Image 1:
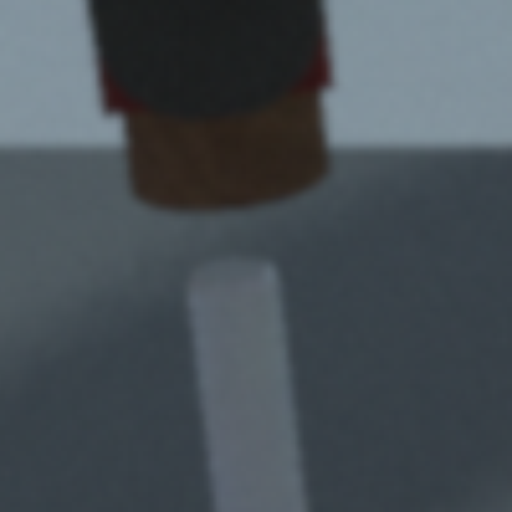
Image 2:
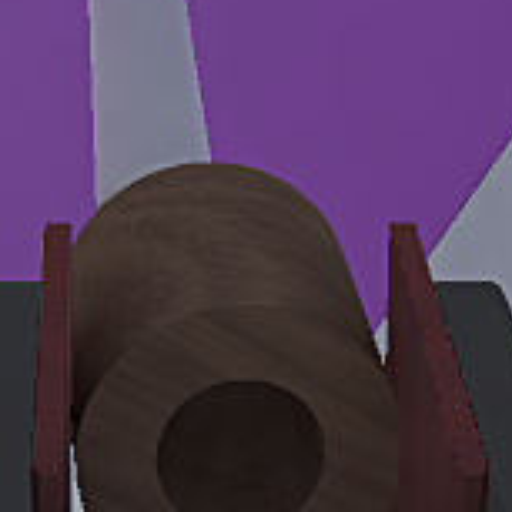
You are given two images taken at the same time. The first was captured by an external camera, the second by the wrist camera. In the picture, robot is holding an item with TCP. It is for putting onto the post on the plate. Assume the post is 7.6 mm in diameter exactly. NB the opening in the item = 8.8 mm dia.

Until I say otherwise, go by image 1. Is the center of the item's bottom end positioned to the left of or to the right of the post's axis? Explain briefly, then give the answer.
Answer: Leading end at (231, 181), post at (231, 270)
Gap along the axis ≈ 7.1 mm
Pushed straight on, it lands at (240, 259)
Its miss has a component of 10.7 px to the right
Scale that way ≈ 11.77 px/mm
Offset = 10.7 / 11.77 = 0.9 mm
So: Right

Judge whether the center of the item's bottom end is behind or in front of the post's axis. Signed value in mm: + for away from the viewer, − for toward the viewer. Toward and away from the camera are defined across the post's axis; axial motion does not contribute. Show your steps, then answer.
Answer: Image 1: leading end at (231, 181), post at (231, 270)
Image 2: leading end at (204, 294), post at (158, 225)
Let g be the gap along the axis, d the offset away from image 1's camera, and s the offset to the right in image 1
s ≈ 0.9 mm
In image 1 it looks 7.5 mm out along the axis: 0.94 g + 0.35 d = 7.5
In image 2 it looks 2.3 mm across the axis (right is positive): 1.0 d - 0.09 s = 2.3
Solving: g = 7.1 mm, d = 2.4 mm
So: +2.4

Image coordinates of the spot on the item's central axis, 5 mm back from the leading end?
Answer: (224, 125)

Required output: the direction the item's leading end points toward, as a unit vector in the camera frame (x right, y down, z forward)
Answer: [0.10, 0.95, 0.28]

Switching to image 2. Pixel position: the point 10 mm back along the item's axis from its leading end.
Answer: (224, 383)

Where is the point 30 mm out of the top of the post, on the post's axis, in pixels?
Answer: (185, 506)

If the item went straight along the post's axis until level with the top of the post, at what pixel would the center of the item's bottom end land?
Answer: (196, 238)
